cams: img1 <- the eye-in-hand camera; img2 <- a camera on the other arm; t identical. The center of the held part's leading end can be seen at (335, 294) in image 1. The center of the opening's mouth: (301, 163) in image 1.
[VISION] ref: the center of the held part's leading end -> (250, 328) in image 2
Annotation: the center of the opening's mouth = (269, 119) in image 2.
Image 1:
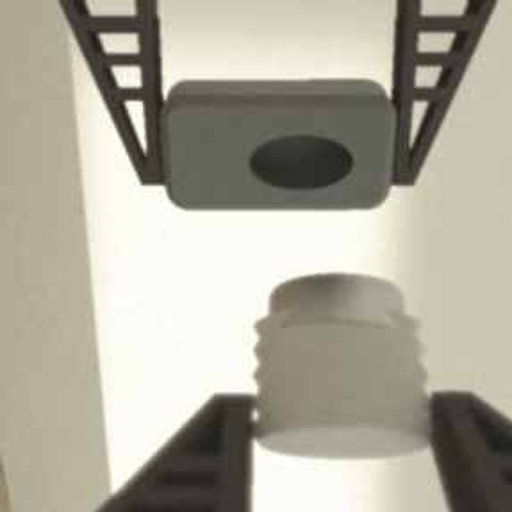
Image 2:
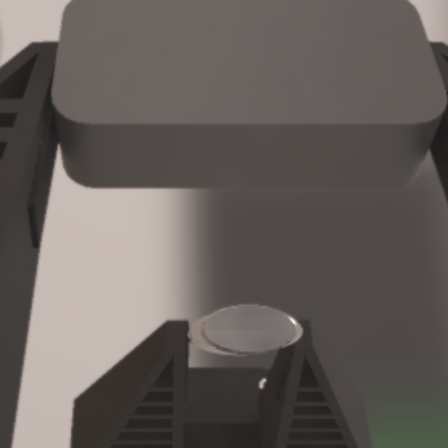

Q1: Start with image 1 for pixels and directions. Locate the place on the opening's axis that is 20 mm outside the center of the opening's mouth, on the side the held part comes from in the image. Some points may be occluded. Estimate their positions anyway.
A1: (305, 194)

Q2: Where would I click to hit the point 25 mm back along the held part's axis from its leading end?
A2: (343, 429)

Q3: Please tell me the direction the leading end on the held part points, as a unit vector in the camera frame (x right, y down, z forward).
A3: [0.00, -0.83, 0.56]

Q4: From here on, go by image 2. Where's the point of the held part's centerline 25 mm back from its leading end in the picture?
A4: (238, 335)

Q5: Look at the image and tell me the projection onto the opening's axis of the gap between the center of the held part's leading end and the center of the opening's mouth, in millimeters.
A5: 68 mm

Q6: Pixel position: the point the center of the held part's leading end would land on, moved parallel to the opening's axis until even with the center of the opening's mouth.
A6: (286, 127)

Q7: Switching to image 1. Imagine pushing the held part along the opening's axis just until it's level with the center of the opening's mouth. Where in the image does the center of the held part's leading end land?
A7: (312, 156)

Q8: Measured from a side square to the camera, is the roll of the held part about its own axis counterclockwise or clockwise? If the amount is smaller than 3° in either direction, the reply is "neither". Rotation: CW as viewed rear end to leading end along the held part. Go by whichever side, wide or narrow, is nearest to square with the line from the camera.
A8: Clockwise

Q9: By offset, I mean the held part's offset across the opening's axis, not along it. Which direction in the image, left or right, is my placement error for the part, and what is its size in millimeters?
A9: Right, 3 mm

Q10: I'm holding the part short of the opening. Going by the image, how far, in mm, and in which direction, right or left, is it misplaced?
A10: 3 mm, right

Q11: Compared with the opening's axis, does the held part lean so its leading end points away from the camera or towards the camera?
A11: Towards

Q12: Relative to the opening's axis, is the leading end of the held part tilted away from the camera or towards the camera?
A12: Towards

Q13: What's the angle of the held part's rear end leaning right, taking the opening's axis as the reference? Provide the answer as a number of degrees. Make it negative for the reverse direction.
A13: -4

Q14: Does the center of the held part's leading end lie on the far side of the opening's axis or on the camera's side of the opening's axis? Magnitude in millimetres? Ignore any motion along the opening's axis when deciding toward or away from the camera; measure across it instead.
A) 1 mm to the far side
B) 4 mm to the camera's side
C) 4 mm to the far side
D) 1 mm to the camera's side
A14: D

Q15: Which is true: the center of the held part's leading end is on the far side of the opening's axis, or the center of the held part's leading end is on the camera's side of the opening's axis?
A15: Camera's side

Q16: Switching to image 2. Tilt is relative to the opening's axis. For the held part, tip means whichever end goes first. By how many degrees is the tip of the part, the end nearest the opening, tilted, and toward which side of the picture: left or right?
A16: 5° to the right

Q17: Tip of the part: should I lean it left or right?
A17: Left.
